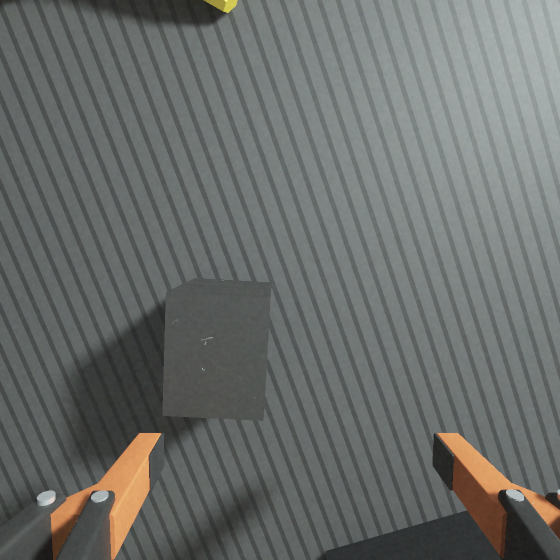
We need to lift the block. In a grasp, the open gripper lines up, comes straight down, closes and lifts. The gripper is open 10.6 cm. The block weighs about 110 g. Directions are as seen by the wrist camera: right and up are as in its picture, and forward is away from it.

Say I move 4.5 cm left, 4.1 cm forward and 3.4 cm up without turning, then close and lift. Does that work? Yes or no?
Yes

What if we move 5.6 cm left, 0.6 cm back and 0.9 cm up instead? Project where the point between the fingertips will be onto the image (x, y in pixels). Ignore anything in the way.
(152, 432)

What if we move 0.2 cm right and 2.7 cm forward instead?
(301, 424)

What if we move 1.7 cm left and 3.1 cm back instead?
(249, 491)
